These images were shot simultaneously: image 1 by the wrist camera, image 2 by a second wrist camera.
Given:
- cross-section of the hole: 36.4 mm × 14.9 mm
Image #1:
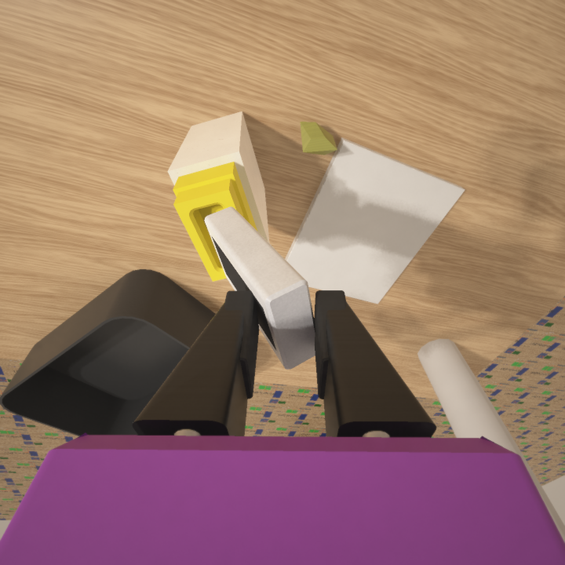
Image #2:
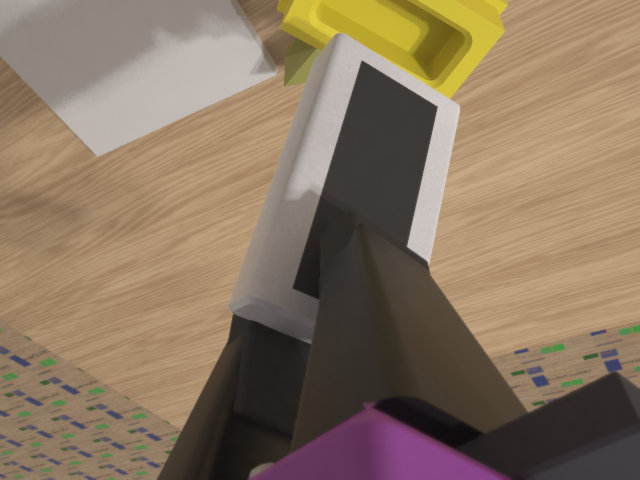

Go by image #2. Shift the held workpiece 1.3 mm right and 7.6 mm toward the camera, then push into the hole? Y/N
No. Swing the held workpiece's rear end 13.7° right and 18.4° toward the camera, pivoting on its tip. Roll it 3.2° counterclockwise, as seen from its rear end. Then make that move, and push it straight in.
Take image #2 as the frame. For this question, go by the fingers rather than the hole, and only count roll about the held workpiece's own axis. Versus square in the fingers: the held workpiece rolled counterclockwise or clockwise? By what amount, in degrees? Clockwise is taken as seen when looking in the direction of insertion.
10.3° counterclockwise
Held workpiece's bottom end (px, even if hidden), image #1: (229, 244)
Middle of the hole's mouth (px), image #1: (219, 240)
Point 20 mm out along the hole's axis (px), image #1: (216, 263)
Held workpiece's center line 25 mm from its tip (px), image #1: (249, 270)
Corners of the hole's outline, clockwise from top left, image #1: (190, 212), (221, 204), (245, 264), (218, 271)
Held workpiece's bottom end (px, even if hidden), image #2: (388, 82)
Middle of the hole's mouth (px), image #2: (391, 29)
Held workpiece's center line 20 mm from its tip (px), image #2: (369, 150)
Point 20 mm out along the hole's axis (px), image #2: (393, 70)
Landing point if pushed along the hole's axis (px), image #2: (387, 59)
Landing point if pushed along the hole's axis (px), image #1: (230, 231)
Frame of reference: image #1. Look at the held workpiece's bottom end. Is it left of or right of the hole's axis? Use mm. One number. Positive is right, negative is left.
4.9
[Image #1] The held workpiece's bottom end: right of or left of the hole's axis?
Right
